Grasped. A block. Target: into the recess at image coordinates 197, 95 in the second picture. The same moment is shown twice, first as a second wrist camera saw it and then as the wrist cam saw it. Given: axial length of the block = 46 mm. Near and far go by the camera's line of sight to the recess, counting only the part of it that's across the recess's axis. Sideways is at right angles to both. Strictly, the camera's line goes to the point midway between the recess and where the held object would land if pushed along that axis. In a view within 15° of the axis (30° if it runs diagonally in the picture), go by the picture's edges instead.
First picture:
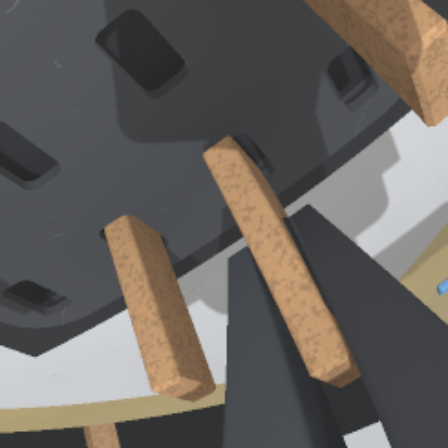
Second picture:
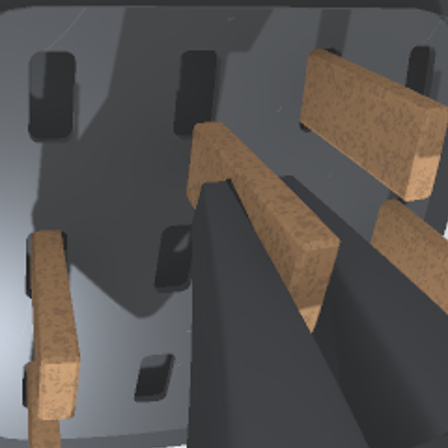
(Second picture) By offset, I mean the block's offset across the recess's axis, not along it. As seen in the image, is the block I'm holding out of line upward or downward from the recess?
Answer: downward
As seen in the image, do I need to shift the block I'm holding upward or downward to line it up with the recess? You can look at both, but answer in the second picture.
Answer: upward
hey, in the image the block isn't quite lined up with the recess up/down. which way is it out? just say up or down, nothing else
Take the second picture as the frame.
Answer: down
